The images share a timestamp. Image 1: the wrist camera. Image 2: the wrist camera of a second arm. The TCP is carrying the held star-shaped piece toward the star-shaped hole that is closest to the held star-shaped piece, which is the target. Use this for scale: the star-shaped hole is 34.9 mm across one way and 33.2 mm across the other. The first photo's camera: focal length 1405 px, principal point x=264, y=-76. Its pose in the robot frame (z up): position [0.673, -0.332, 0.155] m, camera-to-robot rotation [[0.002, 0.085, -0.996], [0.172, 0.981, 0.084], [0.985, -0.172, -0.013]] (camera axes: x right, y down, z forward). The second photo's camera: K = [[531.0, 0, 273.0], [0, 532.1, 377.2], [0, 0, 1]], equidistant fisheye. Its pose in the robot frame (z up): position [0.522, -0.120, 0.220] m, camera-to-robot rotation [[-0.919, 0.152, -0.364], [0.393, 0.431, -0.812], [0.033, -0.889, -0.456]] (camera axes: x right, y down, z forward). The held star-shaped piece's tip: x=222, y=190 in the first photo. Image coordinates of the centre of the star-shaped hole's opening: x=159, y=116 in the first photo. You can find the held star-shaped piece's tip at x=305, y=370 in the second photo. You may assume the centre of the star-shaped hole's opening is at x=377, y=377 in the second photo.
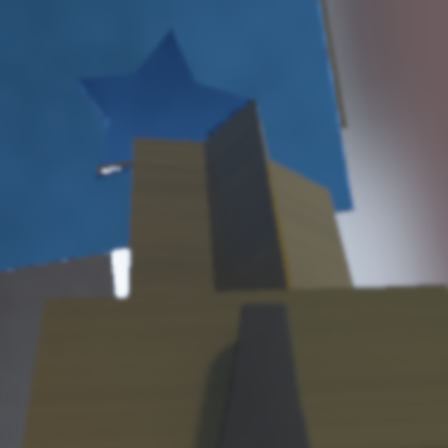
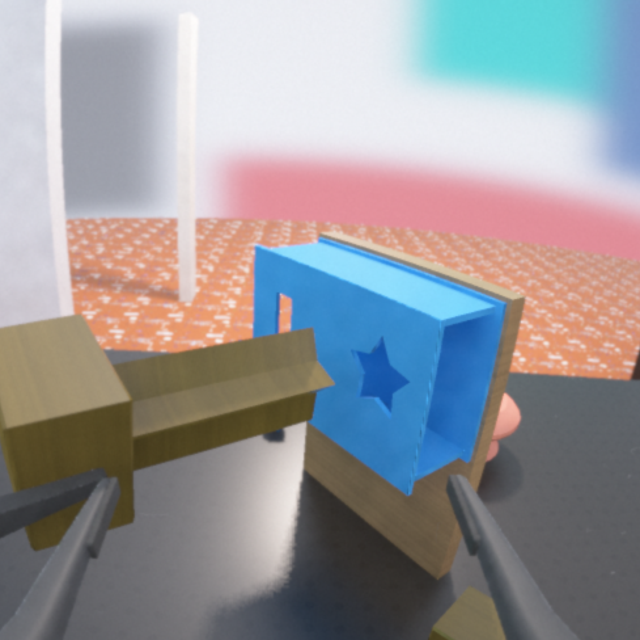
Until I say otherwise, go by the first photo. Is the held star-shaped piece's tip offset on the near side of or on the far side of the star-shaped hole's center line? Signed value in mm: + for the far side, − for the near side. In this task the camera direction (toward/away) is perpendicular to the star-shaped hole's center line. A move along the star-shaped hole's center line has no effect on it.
-3.3
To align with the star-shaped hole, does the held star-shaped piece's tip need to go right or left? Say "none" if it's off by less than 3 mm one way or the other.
Left
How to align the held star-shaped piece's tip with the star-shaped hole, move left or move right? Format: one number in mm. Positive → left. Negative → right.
11.8
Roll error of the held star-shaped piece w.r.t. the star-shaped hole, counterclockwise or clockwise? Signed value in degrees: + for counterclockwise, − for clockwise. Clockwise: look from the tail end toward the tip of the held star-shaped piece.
-10
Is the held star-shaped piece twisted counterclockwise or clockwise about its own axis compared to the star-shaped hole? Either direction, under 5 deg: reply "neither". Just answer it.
Clockwise
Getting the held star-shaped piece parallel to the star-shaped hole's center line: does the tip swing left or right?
Right
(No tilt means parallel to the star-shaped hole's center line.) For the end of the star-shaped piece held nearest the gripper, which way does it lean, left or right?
right
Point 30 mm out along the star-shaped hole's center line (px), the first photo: x=153, y=186
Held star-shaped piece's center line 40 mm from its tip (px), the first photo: x=234, y=315
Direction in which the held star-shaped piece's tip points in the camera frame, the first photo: [-0.07, -0.25, 0.96]
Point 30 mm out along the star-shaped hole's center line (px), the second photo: x=319, y=395
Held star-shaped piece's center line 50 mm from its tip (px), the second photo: x=176, y=400
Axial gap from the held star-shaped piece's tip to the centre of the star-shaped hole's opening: 37.3 mm
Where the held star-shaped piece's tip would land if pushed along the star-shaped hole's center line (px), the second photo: x=379, y=349
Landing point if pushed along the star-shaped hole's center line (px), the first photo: x=220, y=103
